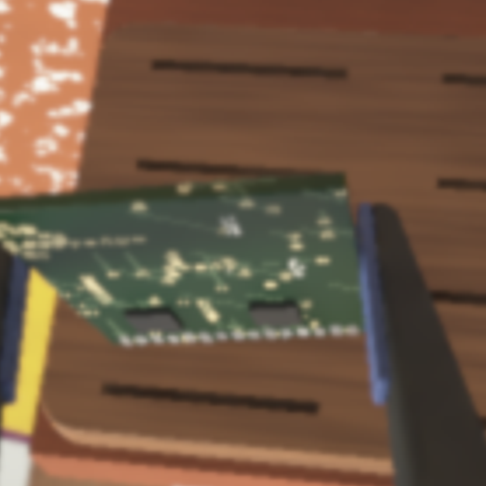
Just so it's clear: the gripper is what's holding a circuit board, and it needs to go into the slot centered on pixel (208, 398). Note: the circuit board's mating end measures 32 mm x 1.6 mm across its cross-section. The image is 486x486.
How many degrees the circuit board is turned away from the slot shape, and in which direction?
7° counterclockwise
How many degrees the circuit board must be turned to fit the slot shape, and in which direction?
7° clockwise
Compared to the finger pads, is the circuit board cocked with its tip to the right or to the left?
Right
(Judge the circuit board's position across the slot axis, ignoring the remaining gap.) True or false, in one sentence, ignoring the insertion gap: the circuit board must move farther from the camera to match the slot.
True, it must move farther from the camera.
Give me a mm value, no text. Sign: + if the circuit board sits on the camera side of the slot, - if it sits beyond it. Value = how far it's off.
2.0
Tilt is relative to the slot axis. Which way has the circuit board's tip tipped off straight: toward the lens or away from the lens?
Away from the lens, by 4°.
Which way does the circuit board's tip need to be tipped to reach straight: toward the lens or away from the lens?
Toward the lens, by 4°.
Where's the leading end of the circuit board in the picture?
(240, 333)
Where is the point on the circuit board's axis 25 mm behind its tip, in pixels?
(207, 280)
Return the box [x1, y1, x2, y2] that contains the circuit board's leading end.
[114, 320, 370, 345]
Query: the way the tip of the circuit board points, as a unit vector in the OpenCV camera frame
[0.17, 0.31, 0.94]
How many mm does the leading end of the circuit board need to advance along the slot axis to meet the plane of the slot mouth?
29.3 mm
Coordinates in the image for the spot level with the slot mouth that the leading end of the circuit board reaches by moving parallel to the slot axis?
(256, 396)
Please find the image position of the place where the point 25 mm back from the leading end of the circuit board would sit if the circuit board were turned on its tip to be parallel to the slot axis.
(221, 258)
